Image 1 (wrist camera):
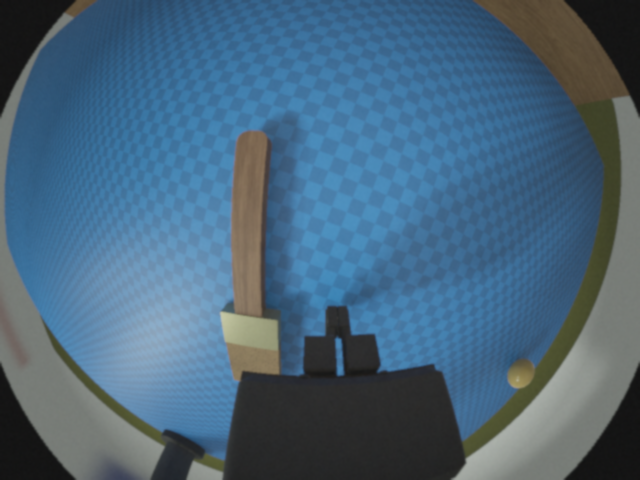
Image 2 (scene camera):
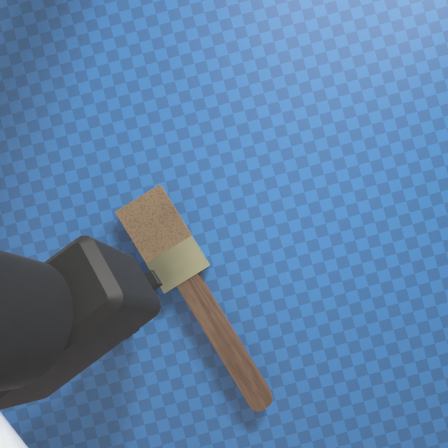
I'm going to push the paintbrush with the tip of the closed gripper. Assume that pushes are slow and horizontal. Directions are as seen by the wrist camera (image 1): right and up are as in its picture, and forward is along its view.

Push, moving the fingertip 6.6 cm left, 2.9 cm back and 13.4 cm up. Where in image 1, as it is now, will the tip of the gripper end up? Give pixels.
(227, 93)

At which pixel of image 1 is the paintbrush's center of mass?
(250, 305)

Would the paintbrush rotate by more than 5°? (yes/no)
yes

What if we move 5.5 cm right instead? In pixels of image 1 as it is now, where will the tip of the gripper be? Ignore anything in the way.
(417, 307)

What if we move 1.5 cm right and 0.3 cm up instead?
(360, 308)

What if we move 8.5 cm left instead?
(210, 306)
